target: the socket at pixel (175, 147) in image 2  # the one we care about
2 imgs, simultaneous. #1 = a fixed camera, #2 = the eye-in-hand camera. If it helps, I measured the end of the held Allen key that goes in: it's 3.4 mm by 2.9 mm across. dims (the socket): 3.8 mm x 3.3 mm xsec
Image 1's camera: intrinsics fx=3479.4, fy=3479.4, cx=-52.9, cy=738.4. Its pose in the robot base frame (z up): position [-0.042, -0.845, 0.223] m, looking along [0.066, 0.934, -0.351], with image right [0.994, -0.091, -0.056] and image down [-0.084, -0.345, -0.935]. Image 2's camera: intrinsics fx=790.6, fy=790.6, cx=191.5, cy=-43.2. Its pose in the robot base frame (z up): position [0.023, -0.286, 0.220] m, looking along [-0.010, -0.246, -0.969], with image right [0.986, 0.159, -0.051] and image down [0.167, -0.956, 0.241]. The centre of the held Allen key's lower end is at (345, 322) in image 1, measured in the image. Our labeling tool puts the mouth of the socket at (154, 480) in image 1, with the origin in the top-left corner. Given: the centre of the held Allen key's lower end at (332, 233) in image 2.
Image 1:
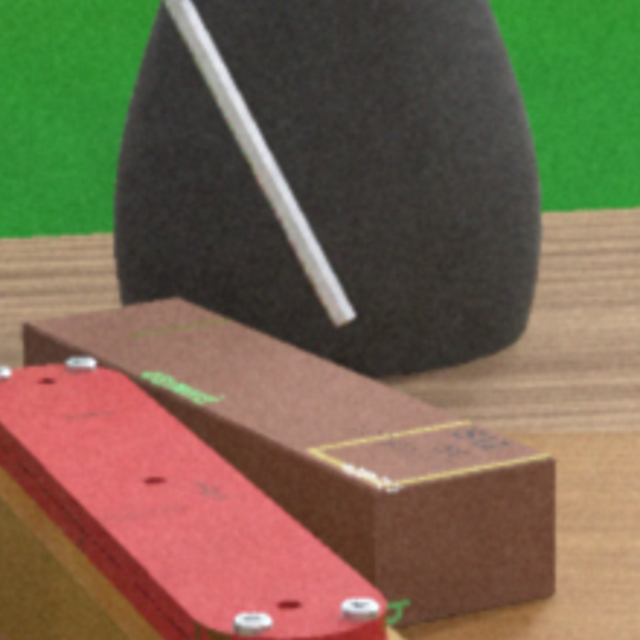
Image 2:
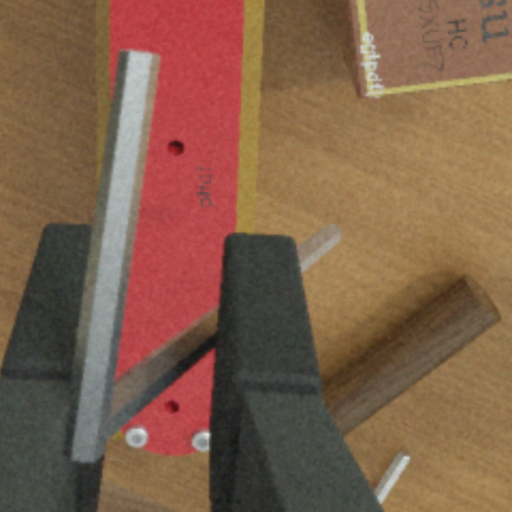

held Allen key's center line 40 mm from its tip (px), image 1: (216, 75)
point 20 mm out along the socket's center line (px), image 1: (149, 347)
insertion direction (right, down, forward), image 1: [0.06, 0.93, 0.35]
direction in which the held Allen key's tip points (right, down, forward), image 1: [0.47, 0.88, 0.06]
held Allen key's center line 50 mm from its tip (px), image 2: (231, 313)
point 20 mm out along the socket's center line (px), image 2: (167, 202)
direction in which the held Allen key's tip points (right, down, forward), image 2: [0.39, 0.14, 0.91]
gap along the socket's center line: 21 mm
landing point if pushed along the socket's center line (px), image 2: (319, 170)
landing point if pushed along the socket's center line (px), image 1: (347, 464)
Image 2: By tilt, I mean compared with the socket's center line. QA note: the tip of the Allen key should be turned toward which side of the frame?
Left
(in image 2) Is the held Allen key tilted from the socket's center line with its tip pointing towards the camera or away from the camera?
away
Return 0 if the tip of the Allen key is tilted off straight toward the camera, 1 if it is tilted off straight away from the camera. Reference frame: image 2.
1
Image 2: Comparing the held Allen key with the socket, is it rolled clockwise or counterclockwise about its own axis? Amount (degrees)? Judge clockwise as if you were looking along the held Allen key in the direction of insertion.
Hard to tell from this view: probably between 20° clockwise and 12° counterclockwise. A closer look or another angle would help.
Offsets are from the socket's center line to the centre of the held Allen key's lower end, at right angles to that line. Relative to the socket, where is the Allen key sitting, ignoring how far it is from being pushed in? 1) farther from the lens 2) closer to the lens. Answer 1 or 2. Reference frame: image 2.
1
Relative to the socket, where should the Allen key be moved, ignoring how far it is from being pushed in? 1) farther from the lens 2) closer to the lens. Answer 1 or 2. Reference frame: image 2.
2
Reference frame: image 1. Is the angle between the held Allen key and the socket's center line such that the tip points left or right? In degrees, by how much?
right, 26°
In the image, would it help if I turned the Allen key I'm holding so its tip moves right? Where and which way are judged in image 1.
No
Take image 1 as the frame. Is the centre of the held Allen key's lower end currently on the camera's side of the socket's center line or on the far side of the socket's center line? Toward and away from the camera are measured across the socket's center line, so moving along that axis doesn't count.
far side
